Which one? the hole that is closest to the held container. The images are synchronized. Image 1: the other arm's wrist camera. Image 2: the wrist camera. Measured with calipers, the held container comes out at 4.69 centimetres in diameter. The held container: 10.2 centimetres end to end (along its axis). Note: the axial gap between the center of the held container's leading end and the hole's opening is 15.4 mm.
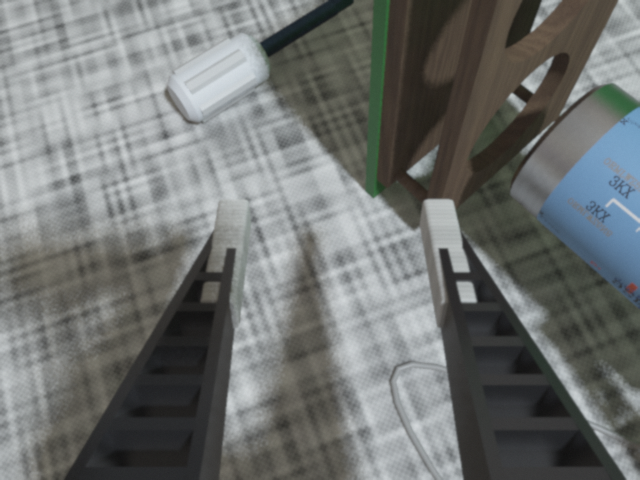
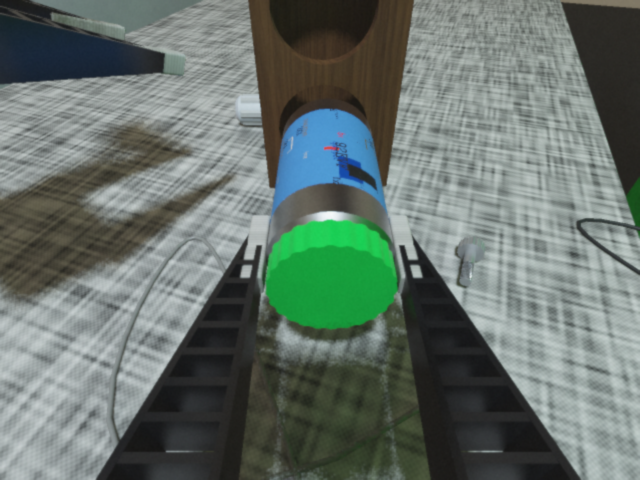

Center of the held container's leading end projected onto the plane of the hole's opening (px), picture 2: (325, 125)
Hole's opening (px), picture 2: (323, 128)
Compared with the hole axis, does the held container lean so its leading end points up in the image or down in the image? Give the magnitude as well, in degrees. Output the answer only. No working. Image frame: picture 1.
Up, 1°
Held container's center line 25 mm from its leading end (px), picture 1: (619, 188)
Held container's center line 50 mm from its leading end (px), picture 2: (328, 197)
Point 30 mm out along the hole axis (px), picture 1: (589, 172)
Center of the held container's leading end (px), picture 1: (557, 139)
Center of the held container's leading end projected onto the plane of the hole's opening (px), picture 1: (521, 111)
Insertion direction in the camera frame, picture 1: [-0.67, -0.66, 0.33]
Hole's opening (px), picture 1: (517, 116)
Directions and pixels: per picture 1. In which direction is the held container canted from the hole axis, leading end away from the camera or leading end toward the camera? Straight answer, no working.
Away
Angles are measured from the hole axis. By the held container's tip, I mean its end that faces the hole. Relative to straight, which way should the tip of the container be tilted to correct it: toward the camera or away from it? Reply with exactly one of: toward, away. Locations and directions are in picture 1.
toward
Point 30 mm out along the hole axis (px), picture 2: (325, 157)
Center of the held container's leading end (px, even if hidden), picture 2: (327, 140)
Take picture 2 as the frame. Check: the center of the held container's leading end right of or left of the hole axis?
Right
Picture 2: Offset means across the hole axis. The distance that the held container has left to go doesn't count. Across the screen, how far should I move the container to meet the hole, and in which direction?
1.5 mm to the left
